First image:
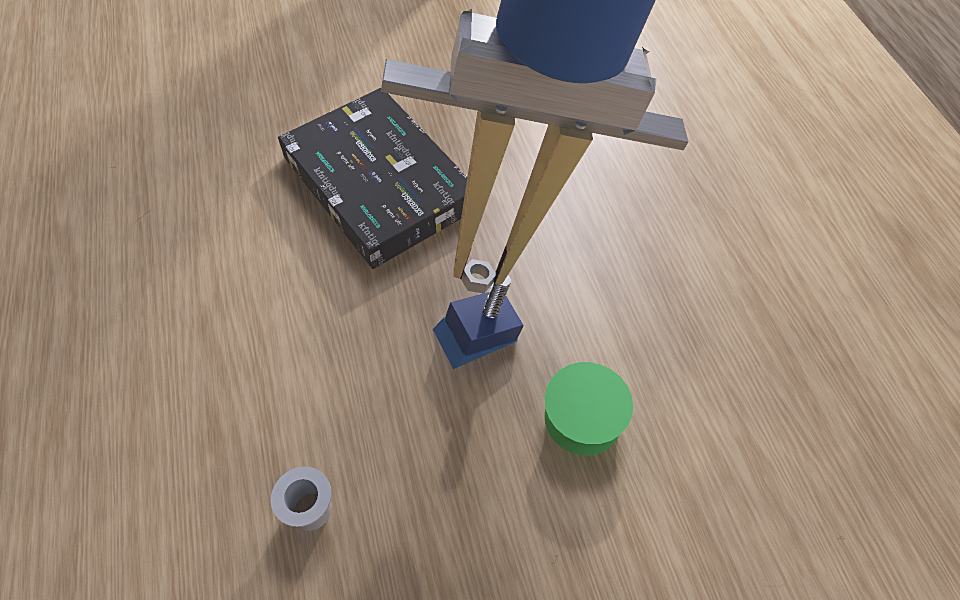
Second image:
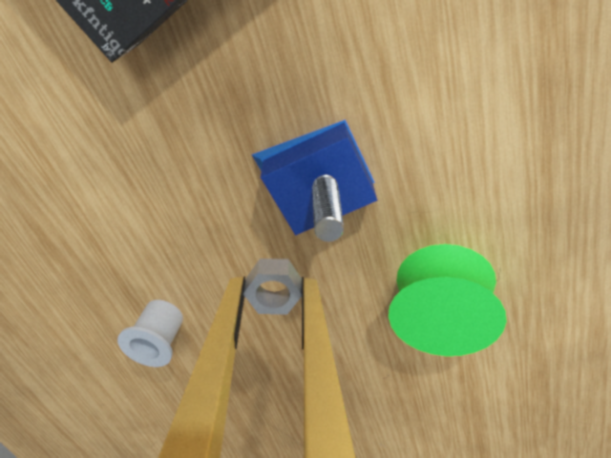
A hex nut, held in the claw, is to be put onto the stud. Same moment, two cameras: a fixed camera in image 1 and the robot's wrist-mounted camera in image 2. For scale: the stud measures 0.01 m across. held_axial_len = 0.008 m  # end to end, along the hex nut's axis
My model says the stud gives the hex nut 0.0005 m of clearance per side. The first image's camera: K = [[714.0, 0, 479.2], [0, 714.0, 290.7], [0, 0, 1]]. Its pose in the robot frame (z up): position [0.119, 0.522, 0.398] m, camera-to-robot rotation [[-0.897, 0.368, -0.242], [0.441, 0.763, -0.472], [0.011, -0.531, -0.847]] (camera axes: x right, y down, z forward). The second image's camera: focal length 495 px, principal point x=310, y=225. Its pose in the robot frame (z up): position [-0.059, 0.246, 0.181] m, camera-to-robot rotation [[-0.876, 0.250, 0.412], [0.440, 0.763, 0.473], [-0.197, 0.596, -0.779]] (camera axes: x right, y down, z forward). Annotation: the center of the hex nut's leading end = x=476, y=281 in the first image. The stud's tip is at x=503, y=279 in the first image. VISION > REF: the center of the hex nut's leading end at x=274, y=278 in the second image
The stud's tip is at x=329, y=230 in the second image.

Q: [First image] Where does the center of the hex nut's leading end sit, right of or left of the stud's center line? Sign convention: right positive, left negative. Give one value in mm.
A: -13.8
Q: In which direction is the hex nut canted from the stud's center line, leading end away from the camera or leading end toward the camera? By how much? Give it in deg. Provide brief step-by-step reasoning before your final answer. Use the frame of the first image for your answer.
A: Leading end at x=476, y=281
10 mm back along its center line: x=480, y=269
If it were straight, that would be at x=480, y=269
The difference has a component of 0.0 px toward the camera
At about 1.38 px/mm, that's 0.0 / 1.38 = 0.0 mm
Its back end leans asin(0.0 / 10) = 0° that way
Answer: 0°
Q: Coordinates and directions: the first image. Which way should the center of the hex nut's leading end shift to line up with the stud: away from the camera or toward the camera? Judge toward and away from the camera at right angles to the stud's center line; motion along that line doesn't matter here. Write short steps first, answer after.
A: The first image: leading end at x=476, y=281, stud at x=503, y=279
The second image: leading end at x=274, y=278, stud at x=329, y=230
Let g be the gap along the axis, d the offset away from the first image's camera, and s the offset to the right in the first image
s ≈ -13.8 mm
In the first image it looks -6.6 mm out along the axis: 0.66 g + 0.75 d + 0.02 s = -6.6
In the second image it looks 14.1 mm out along the axis: 0.53 g - 0.78 d + 0.33 s = 14.1
Solving: g = 9.9 mm, d = -17.2 mm
Answer: away
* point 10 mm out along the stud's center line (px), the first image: x=507, y=268
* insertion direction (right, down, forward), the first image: [-0.22, 0.60, 0.77]
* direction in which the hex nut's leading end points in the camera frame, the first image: [-0.22, 0.60, 0.77]
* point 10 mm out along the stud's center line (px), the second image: x=330, y=247
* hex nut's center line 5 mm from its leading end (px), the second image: x=273, y=287
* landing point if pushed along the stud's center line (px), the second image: x=275, y=260
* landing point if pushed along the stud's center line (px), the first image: x=472, y=292
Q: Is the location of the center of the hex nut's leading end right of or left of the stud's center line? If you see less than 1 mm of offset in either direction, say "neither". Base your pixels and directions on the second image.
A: left
